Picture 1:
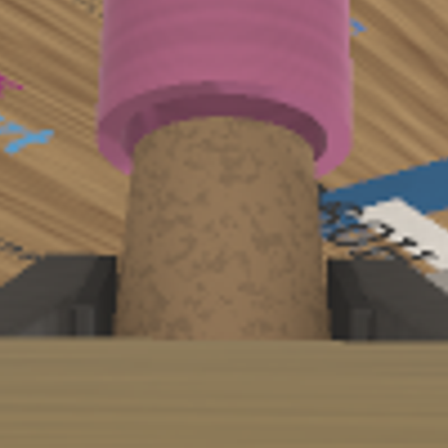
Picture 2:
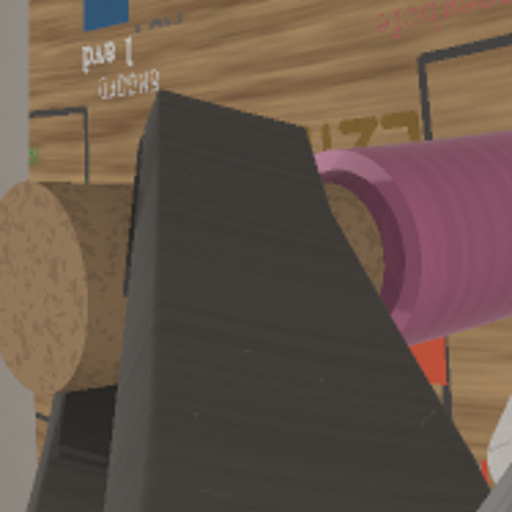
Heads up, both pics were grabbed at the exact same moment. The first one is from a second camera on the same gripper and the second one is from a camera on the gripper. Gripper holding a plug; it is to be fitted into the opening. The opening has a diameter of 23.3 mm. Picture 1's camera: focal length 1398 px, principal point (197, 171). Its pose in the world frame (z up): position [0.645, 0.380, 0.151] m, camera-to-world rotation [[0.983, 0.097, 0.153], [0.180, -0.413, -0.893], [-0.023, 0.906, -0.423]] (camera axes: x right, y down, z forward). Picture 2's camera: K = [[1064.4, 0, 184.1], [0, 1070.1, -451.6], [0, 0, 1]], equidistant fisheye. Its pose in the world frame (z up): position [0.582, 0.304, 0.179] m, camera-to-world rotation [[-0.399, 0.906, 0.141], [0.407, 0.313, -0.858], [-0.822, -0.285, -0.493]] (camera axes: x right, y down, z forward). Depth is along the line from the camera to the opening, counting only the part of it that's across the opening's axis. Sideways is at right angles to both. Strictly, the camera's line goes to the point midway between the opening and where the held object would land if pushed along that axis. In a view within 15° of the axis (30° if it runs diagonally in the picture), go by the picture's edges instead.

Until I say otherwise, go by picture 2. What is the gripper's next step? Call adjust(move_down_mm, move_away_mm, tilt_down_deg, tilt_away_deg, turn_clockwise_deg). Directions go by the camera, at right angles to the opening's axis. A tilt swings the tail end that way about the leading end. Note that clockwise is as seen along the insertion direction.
adjust(0.0, 0.0, 0, 0, 0)
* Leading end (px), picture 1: (223, 158)
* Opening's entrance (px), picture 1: (223, 142)
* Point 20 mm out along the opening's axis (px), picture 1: (220, 312)
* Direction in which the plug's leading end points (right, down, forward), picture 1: [0.02, -0.91, 0.42]
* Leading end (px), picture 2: (327, 257)
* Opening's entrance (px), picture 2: (339, 255)
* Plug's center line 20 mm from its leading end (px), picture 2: (197, 275)
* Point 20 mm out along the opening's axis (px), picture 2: (211, 272)
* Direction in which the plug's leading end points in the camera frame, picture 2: [0.82, 0.28, 0.49]
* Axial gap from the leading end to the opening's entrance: 2.0 mm
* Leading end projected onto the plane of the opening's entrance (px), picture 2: (339, 255)
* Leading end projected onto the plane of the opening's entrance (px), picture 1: (223, 142)
